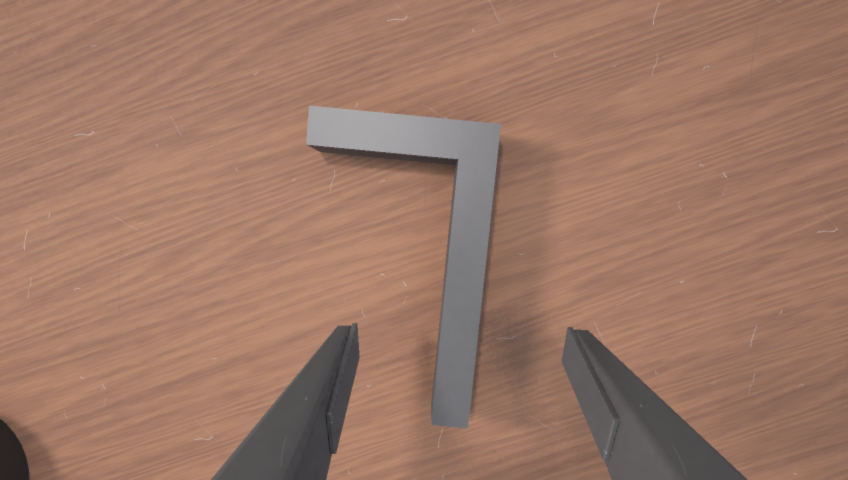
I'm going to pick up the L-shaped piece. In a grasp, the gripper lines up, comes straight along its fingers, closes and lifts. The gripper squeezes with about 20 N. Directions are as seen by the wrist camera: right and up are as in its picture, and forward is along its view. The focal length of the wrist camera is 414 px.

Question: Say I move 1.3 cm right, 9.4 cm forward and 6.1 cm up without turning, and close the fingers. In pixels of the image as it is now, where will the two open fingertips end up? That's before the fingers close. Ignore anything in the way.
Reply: (409, 186) and (528, 187)

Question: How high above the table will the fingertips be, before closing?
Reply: 1.6 cm

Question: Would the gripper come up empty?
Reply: No
